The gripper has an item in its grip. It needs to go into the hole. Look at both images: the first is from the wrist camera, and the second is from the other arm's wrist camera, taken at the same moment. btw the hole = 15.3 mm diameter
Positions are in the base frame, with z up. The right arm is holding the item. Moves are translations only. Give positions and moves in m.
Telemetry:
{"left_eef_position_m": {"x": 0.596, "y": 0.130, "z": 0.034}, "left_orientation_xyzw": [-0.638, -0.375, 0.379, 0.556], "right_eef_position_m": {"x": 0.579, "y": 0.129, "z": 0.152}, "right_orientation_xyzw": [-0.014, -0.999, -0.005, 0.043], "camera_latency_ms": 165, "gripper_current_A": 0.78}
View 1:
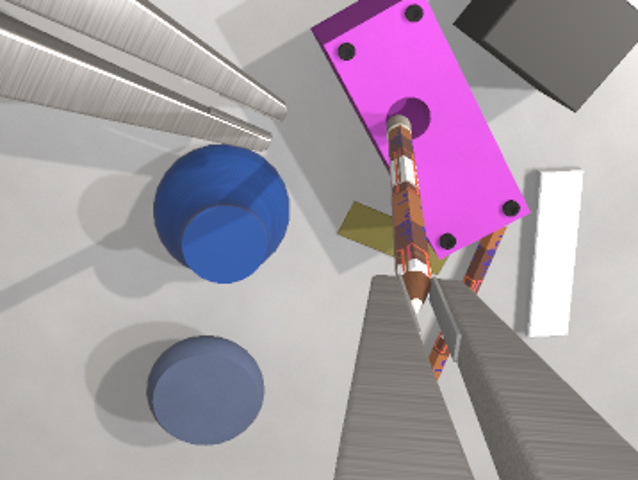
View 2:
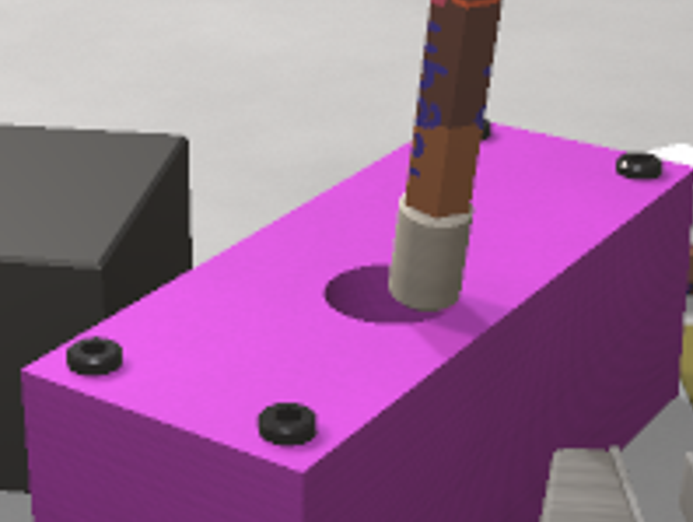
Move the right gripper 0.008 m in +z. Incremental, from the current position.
{"x": 0.000, "y": 0.000, "z": 0.008}
